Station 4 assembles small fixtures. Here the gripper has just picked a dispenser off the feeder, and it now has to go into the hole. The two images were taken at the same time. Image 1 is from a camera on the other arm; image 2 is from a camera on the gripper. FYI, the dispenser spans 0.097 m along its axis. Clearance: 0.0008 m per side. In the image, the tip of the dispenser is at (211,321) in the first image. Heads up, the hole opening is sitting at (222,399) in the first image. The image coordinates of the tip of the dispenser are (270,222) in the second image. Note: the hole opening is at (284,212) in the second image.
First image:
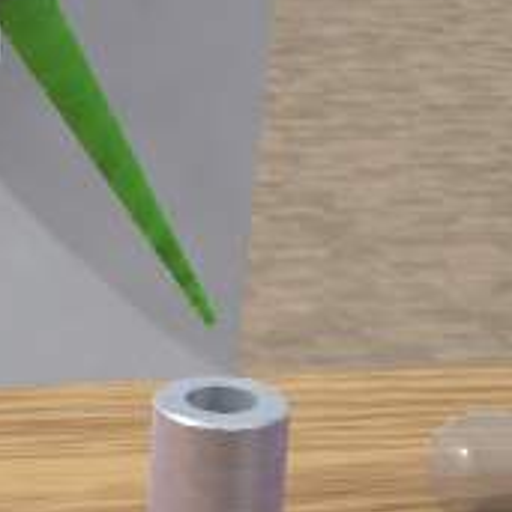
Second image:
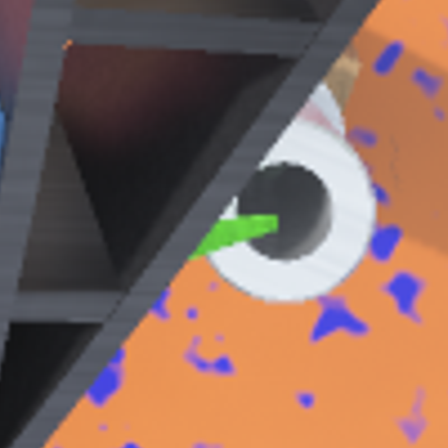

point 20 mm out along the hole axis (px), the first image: (233,215)
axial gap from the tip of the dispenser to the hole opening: 8.7 mm
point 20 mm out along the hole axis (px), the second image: (303,261)

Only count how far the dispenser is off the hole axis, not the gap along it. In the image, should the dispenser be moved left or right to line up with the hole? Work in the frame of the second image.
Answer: Right

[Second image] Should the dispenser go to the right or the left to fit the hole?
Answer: It should go to the right.
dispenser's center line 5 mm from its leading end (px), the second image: (234,231)
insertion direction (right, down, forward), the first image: [-0.06, 0.93, 0.36]
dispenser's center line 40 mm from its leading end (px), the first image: (27,12)
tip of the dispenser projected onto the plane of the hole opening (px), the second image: (264,203)

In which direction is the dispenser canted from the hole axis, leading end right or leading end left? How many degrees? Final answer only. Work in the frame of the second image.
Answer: right, 34°

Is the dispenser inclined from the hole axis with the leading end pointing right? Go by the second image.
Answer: yes
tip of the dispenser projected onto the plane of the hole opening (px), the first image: (206,400)

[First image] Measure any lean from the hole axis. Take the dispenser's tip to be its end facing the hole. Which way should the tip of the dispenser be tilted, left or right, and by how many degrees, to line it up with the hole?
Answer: Left, 26 degrees

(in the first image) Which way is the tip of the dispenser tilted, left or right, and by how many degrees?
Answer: Right, 26 degrees
